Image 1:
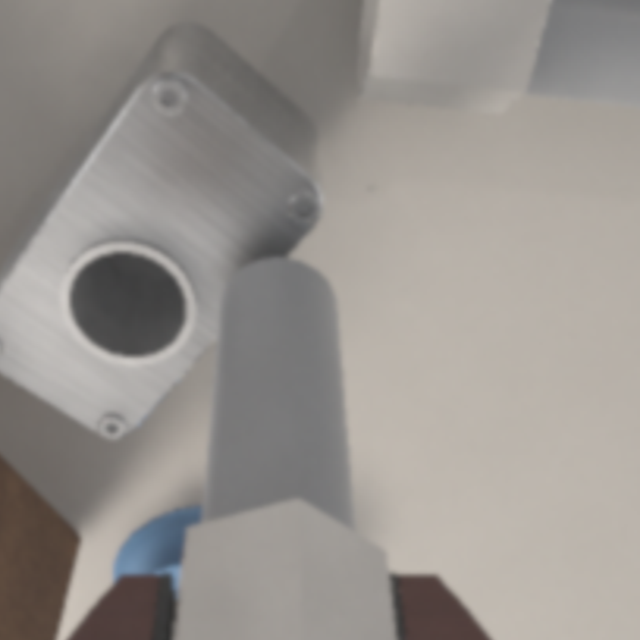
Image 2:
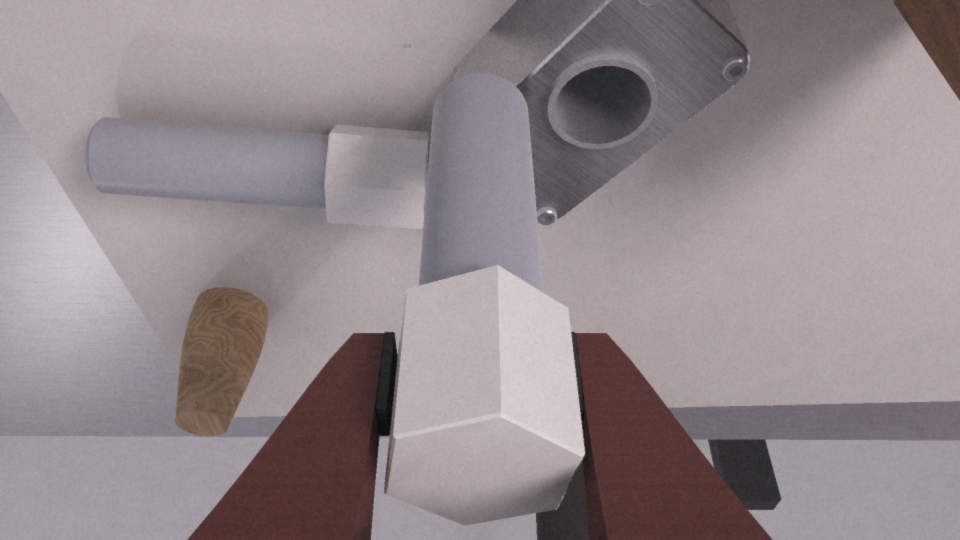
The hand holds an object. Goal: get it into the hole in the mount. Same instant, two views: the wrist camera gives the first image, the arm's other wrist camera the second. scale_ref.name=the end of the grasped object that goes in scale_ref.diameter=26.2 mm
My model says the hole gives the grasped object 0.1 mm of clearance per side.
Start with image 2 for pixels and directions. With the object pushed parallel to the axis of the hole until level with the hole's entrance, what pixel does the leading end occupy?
[480, 109]
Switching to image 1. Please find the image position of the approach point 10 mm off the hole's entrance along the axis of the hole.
[122, 328]
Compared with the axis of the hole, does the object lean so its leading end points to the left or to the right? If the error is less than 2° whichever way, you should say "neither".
neither
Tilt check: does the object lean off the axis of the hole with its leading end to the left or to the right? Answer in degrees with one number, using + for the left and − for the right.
1
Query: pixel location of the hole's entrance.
[128, 306]
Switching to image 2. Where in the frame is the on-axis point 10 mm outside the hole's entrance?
[606, 129]
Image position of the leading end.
[480, 112]
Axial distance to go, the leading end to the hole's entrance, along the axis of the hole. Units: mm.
1.2 mm
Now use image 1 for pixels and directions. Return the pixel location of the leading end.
[278, 305]
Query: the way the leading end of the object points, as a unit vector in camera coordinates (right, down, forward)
[0.00, -0.70, 0.72]
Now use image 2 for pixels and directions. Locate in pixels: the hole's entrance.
[602, 106]
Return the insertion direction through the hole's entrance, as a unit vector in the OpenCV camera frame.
[0.00, -0.76, 0.65]
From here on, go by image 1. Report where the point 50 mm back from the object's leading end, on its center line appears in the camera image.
[278, 454]
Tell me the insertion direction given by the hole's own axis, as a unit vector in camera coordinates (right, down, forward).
[0.00, -0.63, 0.78]
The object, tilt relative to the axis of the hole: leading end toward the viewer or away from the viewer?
toward
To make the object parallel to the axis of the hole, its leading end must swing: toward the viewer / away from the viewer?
away
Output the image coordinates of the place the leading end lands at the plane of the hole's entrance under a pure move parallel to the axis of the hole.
[278, 303]
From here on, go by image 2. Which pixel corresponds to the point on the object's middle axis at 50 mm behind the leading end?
[480, 231]
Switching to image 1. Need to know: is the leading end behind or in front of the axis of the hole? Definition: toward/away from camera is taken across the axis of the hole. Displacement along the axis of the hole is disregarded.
in front
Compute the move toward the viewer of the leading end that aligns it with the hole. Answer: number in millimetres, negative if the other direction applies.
-6.6
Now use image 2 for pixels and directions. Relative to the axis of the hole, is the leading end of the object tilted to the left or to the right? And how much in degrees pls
left, 1°
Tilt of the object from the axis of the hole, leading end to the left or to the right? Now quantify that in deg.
left, 1°
